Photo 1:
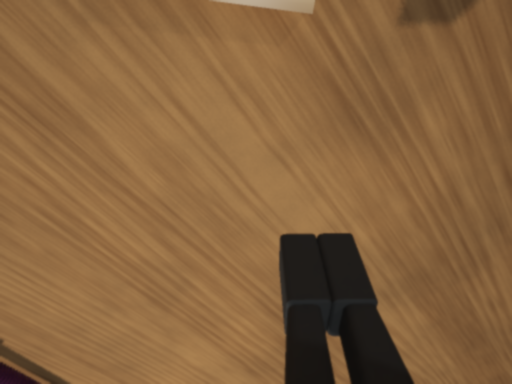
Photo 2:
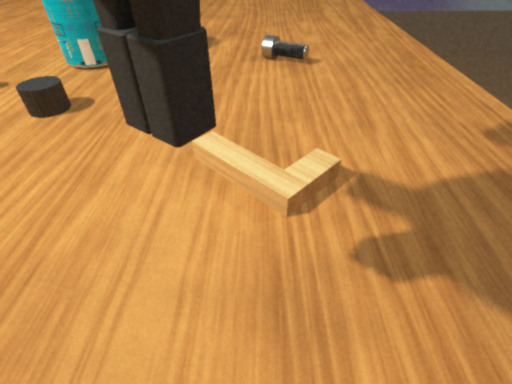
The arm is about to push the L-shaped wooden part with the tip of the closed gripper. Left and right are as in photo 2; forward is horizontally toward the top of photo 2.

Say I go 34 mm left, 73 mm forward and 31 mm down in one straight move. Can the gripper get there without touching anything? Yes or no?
Yes
